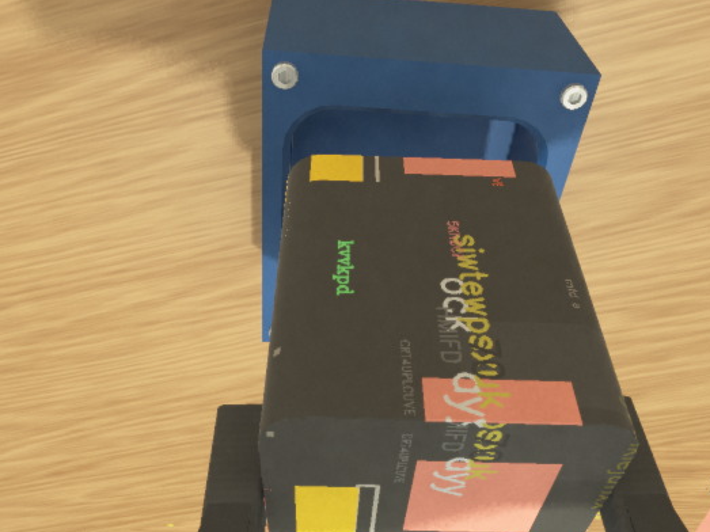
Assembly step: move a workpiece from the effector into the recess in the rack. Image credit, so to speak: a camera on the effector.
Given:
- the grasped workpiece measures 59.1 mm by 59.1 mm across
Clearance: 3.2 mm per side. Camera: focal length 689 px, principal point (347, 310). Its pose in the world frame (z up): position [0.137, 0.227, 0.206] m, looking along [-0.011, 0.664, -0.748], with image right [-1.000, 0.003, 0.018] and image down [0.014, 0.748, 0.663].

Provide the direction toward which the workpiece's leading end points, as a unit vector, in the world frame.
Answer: [-0.02, -0.09, -1.00]

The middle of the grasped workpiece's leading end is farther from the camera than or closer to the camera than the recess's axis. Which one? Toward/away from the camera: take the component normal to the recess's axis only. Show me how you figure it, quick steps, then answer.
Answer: Leading end at (410, 259), recess at (404, 226)
Gap along the axis ≈ 25.8 mm
Pushed straight in, it lands at (402, 201)
Its miss has a component of 25.1 px closer to the camera
Scale that way ≈ 3.01 px/mm
Offset = 25.1 / 3.01 = 8.3 mm
=> closer

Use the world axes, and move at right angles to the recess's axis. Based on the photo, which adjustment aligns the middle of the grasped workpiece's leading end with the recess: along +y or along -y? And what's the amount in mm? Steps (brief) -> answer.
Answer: Move right ≈ -0.2 mm, along [-0.99, -0.17, 0.00]
Move farther from the camera ≈ 8.4 mm, along [-0.17, 0.99, 0.00]
y: -0.2 × -0.17 + 8.4 × 0.99 = 8.4 mm
=> +y, 8.4 mm

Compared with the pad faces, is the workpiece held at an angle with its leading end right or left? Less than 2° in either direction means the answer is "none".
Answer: none

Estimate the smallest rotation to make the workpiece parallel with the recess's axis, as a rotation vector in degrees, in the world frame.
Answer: [5, -1, 0]

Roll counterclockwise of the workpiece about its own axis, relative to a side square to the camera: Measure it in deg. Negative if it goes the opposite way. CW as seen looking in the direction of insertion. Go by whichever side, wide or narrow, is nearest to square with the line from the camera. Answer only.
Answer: -9

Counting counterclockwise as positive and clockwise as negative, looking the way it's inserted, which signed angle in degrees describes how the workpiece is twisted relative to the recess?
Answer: 3°

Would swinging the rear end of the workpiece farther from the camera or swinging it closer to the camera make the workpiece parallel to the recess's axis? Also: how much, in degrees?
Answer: closer, 5°

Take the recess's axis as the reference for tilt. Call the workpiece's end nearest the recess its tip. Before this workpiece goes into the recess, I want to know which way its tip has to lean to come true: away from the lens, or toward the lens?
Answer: Away from the lens

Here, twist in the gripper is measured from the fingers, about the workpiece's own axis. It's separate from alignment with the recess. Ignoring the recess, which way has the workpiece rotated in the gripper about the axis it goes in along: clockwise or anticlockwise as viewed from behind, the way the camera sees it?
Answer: clockwise

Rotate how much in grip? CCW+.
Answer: +3°

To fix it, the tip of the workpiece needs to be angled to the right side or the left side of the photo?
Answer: It needs to be angled to the left side.

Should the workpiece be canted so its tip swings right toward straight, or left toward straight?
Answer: Left

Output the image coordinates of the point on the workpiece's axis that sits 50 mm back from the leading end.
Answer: (424, 431)

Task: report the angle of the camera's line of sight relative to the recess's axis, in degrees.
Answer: 35°

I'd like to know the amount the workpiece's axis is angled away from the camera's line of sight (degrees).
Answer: 43°

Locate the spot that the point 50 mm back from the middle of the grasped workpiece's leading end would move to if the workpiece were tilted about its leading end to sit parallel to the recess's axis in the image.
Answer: (432, 417)
